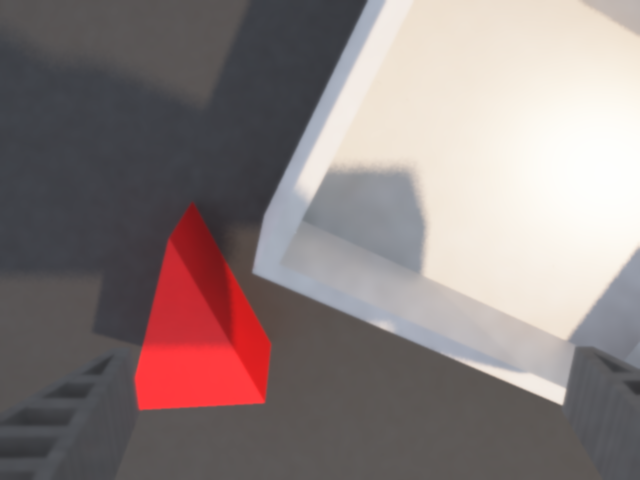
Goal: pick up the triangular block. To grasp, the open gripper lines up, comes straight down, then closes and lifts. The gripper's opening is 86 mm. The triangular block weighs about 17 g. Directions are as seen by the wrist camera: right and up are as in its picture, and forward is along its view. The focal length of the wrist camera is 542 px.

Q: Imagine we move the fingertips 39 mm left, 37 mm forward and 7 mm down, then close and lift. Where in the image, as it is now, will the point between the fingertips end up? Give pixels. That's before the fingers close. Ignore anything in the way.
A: (198, 371)

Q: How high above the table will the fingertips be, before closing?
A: 11 mm

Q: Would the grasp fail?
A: No

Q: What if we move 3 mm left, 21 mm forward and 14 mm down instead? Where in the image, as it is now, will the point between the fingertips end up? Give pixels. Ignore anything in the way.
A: (335, 415)

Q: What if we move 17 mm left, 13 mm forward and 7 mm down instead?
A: (273, 393)

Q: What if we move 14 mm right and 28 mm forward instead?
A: (401, 350)

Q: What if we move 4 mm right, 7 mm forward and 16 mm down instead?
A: (372, 449)

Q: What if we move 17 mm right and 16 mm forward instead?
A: (425, 361)
